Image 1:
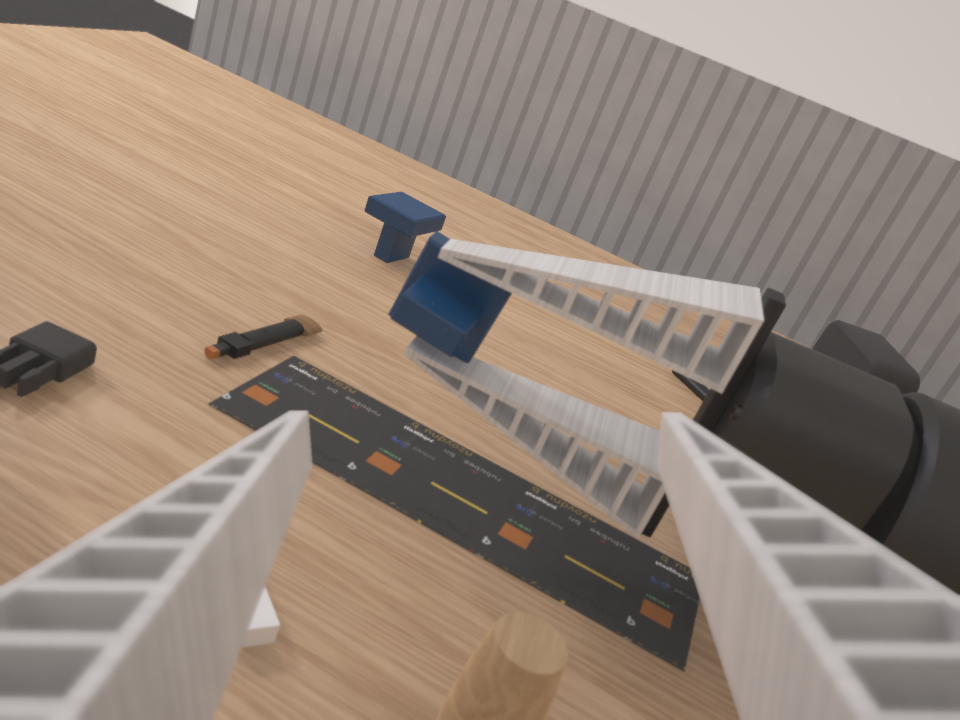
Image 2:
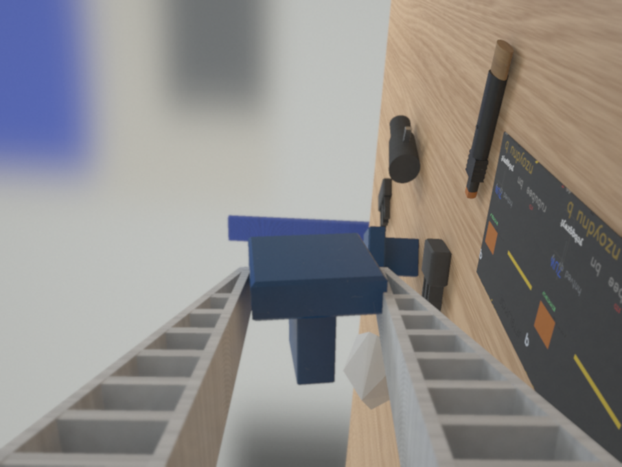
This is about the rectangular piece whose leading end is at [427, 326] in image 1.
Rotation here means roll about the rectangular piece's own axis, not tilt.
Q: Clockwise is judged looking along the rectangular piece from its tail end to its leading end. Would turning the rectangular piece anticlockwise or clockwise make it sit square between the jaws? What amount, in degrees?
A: Clockwise, 9°
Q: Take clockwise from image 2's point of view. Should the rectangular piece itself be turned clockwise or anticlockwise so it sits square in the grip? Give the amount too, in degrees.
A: Clockwise, 9°
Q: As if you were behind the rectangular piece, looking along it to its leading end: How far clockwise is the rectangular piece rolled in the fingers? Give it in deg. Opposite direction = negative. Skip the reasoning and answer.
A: -9
